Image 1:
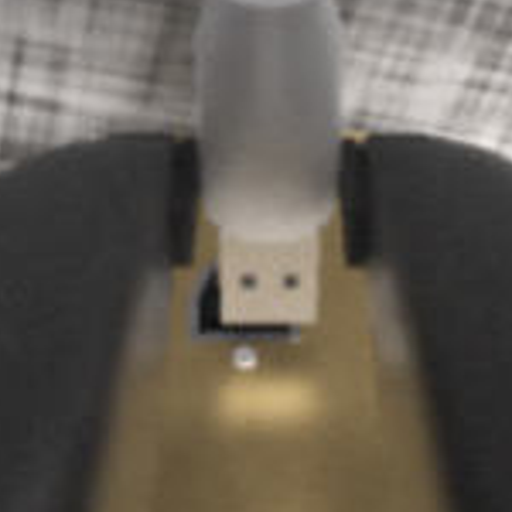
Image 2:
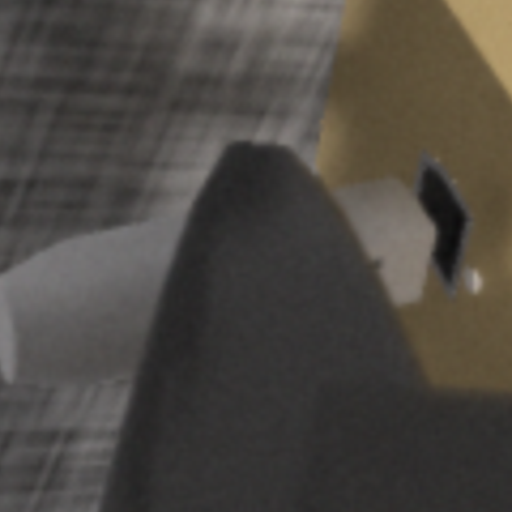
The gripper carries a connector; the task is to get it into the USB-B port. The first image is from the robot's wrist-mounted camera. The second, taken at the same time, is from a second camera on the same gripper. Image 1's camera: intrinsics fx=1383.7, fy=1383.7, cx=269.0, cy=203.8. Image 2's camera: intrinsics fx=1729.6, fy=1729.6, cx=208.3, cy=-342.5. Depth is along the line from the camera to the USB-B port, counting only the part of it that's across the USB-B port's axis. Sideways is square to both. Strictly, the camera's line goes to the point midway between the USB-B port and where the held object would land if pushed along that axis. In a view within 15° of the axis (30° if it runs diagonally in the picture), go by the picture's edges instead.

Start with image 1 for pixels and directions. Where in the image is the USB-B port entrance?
(244, 301)
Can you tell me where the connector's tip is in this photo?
(269, 290)
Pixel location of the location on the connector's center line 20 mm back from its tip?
(269, 128)
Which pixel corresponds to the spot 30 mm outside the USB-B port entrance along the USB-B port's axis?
(238, 42)
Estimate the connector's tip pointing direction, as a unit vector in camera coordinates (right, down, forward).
[0.00, 0.67, 0.74]
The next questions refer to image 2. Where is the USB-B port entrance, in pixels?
(439, 218)
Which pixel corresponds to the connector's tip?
(409, 231)
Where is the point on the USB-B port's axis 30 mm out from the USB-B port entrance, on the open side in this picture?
(103, 284)
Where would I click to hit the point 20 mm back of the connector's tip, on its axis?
(186, 286)
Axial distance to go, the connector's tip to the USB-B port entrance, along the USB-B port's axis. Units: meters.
0.0044 m
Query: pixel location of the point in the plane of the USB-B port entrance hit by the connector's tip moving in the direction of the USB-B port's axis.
(456, 222)
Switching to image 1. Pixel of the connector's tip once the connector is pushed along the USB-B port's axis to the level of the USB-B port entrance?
(269, 322)
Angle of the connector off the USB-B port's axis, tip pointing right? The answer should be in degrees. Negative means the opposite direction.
0
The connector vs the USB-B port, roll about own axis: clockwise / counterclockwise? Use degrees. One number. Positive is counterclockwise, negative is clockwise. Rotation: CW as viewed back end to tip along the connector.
-1
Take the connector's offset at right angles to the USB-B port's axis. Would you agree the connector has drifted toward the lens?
Yes
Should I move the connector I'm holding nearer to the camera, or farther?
I should move it farther.
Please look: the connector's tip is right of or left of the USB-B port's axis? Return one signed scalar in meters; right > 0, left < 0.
0.0022
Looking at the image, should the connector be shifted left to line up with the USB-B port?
Yes
